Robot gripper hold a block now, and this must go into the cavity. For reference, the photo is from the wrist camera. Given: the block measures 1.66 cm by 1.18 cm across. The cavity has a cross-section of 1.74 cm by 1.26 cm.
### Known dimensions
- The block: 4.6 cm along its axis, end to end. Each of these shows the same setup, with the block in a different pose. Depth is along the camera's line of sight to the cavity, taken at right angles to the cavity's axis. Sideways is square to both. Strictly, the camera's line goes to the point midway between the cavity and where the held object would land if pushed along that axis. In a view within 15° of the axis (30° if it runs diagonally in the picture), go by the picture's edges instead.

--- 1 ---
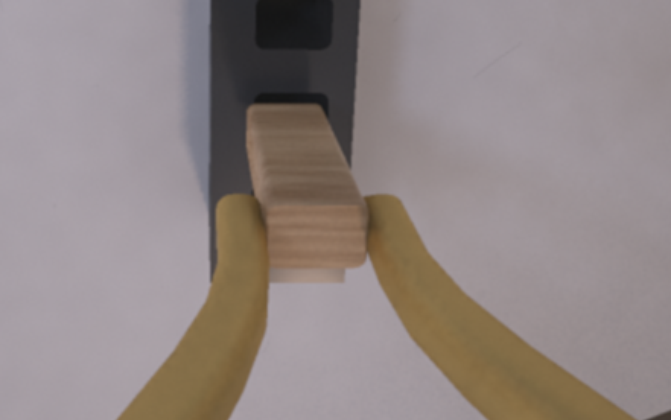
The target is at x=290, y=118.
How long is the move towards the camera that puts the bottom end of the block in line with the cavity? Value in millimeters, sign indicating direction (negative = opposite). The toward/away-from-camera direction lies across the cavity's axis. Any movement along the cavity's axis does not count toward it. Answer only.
-2.0
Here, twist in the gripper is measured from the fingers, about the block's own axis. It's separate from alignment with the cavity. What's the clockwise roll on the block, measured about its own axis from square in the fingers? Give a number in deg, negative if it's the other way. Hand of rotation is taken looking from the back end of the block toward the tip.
0.0
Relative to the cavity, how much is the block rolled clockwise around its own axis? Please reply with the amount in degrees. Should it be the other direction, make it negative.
-0.1
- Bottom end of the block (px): x=284, y=128
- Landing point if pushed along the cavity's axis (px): x=280, y=113

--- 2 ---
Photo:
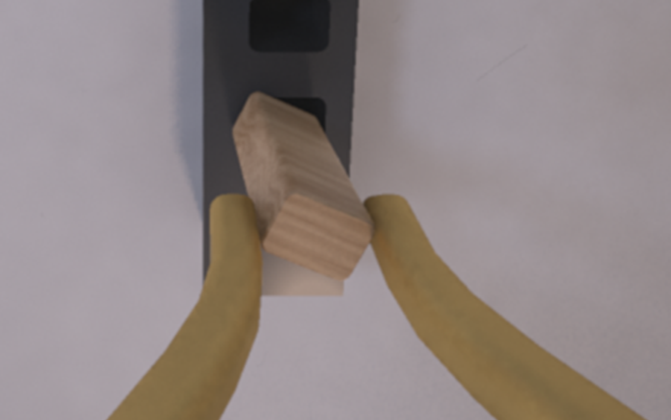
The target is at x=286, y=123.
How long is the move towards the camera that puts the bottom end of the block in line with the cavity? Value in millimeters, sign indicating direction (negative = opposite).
-0.8
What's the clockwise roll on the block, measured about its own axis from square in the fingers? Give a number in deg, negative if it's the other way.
25.7
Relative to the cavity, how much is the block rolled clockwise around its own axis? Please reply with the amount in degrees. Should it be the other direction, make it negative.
25.7
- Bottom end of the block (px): x=274, y=126
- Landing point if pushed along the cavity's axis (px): x=273, y=123

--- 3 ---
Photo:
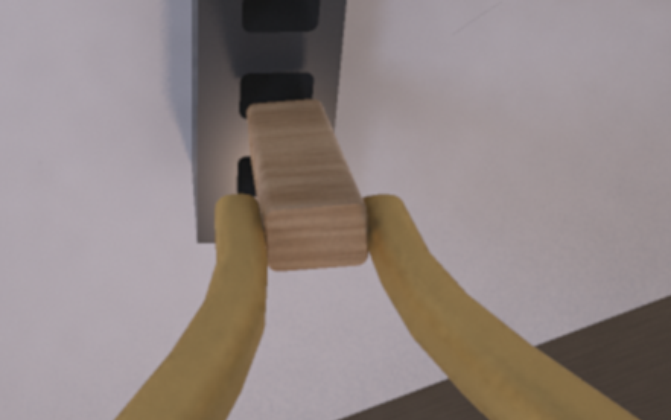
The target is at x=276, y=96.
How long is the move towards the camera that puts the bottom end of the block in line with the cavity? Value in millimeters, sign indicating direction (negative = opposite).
0.3
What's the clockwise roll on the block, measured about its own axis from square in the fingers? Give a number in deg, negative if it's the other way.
-5.0
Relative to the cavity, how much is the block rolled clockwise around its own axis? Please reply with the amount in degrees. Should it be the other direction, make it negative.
-5.0
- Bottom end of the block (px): x=285, y=126
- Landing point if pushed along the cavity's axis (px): x=277, y=97

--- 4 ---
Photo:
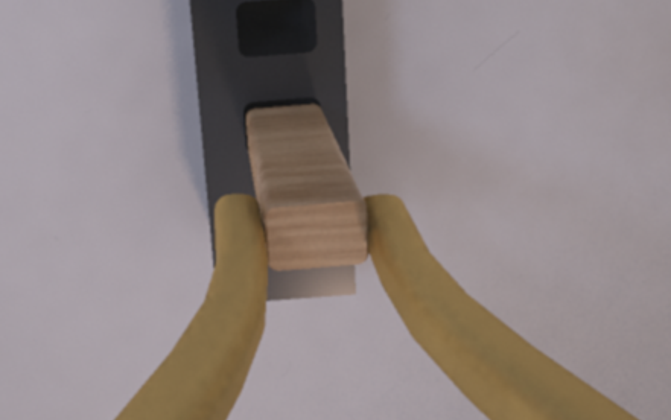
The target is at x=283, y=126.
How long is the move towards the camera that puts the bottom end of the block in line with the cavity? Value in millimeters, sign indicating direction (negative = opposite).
-0.2
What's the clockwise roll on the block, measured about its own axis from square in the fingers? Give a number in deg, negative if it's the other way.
-4.9
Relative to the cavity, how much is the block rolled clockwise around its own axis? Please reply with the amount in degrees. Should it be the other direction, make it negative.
0.0
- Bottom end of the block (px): x=284, y=131
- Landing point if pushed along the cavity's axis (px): x=283, y=125

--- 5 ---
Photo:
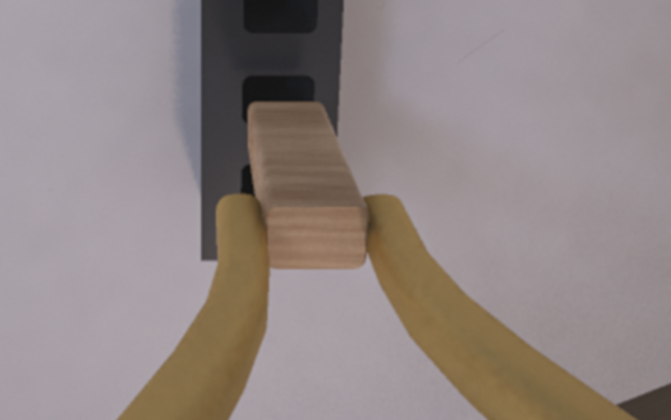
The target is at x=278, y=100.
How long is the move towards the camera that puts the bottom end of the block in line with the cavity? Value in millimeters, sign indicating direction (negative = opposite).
0.0
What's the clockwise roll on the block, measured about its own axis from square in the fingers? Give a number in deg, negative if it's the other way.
0.0
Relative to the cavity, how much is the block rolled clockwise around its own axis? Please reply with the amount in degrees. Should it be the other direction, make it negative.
0.0
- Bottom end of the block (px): x=285, y=126
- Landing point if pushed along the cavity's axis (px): x=278, y=100

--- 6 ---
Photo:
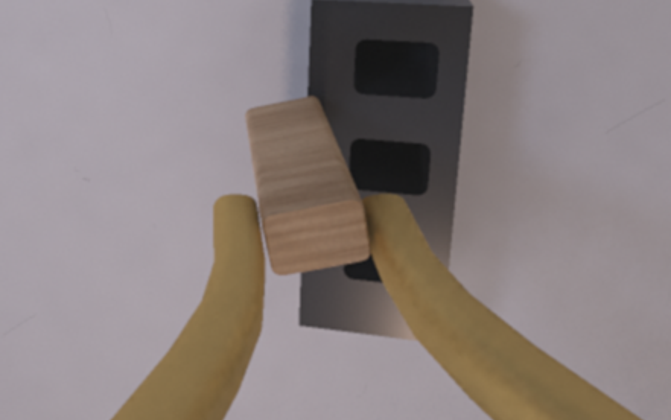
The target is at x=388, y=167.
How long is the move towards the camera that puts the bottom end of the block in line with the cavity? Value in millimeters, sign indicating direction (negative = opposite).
-9.3
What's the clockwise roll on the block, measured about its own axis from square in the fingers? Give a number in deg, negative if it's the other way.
-12.3
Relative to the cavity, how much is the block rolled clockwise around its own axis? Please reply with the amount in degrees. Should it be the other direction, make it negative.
-12.3
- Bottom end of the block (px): x=285, y=126
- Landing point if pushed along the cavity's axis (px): x=286, y=119

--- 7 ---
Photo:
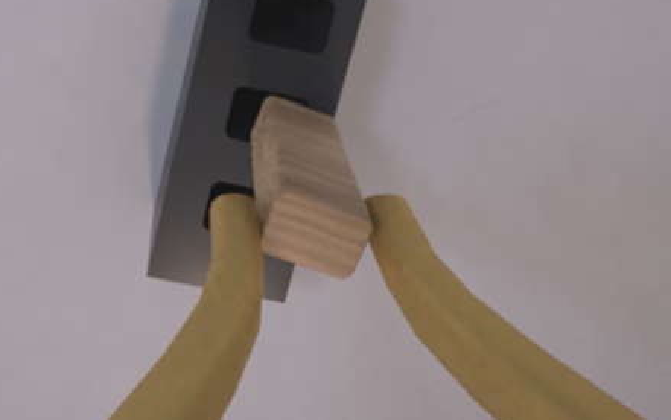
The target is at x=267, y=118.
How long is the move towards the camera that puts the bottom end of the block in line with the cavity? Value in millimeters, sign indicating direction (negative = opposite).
3.3
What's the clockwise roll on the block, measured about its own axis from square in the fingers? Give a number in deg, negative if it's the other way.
19.9
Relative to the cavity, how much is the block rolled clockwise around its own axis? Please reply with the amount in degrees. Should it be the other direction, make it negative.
7.5
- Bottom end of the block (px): x=292, y=129
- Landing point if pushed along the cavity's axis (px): x=291, y=125

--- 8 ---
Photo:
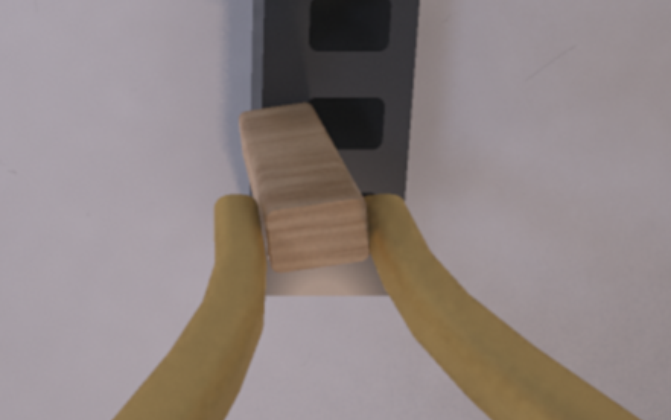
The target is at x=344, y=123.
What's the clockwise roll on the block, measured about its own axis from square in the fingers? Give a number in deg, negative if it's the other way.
-7.6
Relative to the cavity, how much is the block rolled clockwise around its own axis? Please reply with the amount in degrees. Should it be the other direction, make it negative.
-7.6
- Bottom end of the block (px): x=277, y=131
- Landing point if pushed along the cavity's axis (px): x=276, y=128
